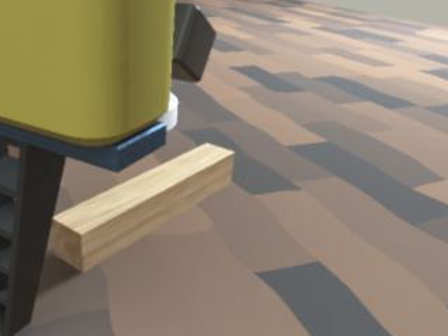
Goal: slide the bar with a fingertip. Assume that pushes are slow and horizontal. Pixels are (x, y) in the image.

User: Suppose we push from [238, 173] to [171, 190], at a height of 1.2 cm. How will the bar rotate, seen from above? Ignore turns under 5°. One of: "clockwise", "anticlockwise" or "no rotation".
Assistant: anticlockwise
